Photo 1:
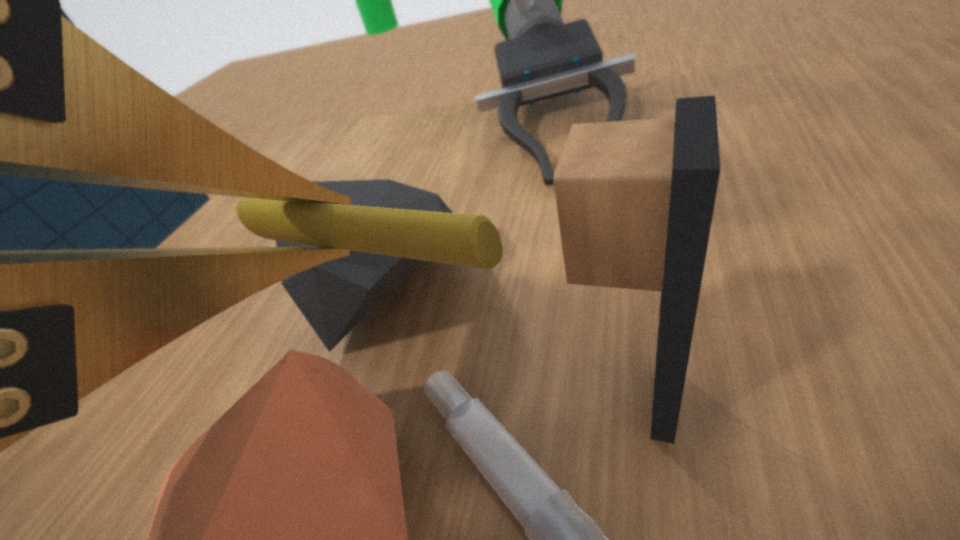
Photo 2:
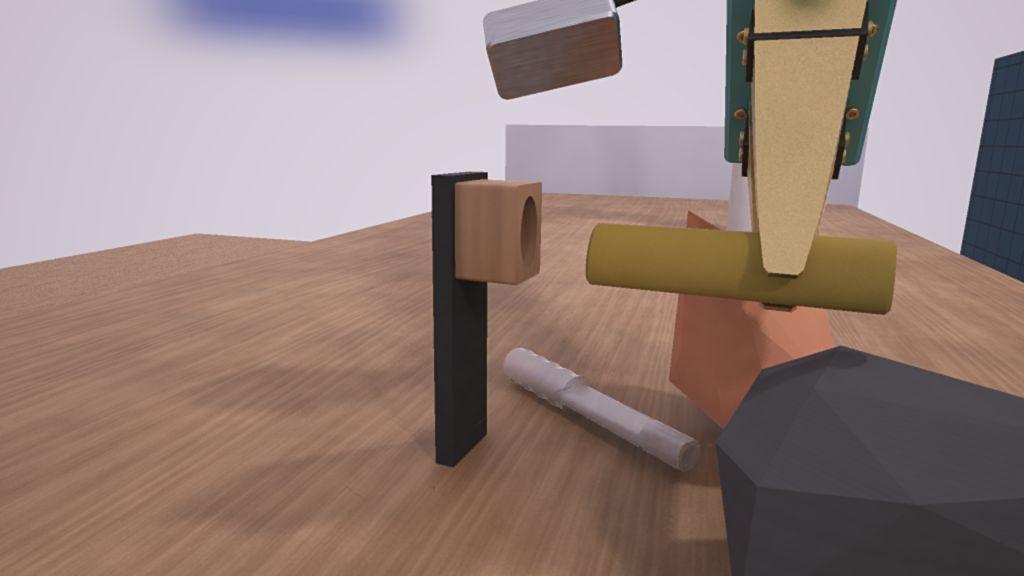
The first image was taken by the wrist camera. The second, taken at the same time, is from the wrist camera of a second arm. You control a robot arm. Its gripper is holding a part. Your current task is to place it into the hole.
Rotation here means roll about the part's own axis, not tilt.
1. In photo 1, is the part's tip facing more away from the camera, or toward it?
toward
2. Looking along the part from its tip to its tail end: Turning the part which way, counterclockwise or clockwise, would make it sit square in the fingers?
counterclockwise
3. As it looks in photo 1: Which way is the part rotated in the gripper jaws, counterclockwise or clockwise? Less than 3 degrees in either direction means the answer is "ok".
clockwise
